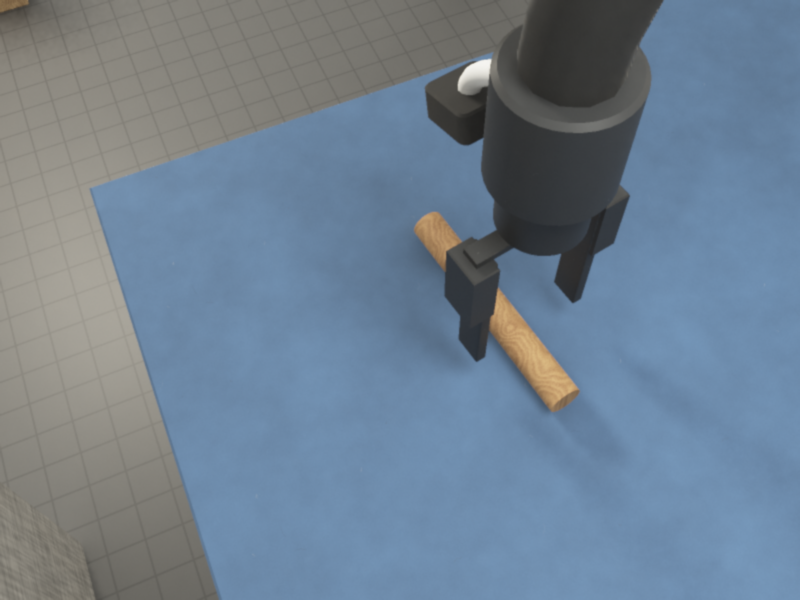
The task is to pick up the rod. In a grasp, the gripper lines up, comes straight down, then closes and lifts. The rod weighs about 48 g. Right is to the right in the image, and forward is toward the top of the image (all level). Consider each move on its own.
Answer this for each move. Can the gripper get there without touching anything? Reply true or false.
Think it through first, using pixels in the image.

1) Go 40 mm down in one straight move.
Path of the gripper's tip: (520, 318) to (515, 344)
Height above the table: 29 mm to -11 mm
After 30 mm, a finger hits the table at (549, 302).
Answer: false

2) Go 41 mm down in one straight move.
Path of the gripper's tip: (520, 318) to (515, 344)
Height above the table: 29 mm to -12 mm
After 29 mm, a finger hits the table at (549, 302).
Answer: false
